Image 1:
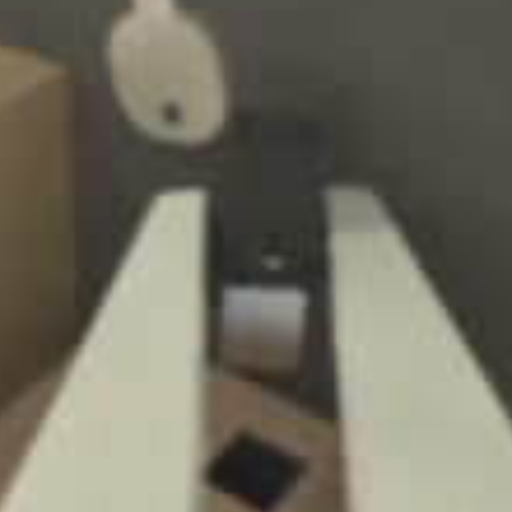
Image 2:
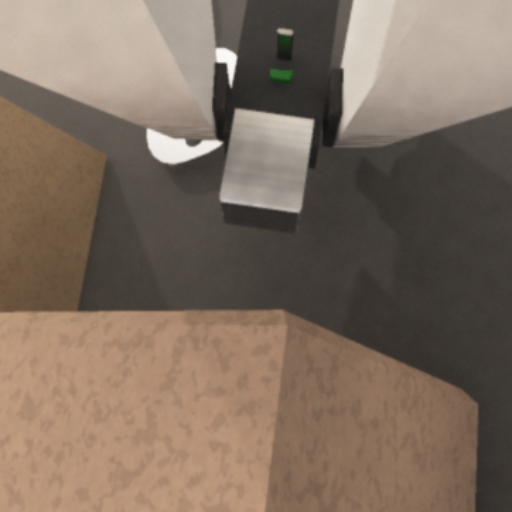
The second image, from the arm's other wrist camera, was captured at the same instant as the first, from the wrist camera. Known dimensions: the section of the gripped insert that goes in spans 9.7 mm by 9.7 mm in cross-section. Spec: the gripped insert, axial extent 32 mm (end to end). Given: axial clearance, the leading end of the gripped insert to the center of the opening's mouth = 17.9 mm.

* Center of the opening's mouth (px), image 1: (254, 471)
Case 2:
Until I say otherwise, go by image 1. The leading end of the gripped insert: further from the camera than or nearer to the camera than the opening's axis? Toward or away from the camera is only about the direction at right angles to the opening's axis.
Further
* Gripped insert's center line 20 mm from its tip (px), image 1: (269, 211)
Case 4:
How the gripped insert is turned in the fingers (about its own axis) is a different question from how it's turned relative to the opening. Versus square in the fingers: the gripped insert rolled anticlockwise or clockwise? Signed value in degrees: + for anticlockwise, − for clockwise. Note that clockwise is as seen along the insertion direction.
0.2
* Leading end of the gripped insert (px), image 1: (257, 343)
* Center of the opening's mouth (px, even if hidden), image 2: (242, 363)
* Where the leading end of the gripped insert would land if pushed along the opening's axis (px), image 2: (239, 366)
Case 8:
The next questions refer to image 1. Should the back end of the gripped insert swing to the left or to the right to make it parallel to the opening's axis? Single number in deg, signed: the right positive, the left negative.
-1.3
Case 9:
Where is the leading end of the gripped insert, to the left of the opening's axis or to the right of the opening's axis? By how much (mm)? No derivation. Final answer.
0.5 mm left
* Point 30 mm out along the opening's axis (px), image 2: (275, 120)
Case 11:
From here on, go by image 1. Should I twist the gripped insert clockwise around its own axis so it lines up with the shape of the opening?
Yes
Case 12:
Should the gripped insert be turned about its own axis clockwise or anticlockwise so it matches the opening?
Clockwise
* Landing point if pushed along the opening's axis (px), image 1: (251, 455)
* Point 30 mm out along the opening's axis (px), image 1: (266, 277)
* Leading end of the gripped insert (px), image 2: (259, 218)
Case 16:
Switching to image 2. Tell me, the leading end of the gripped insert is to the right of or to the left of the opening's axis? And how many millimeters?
0.3 mm left
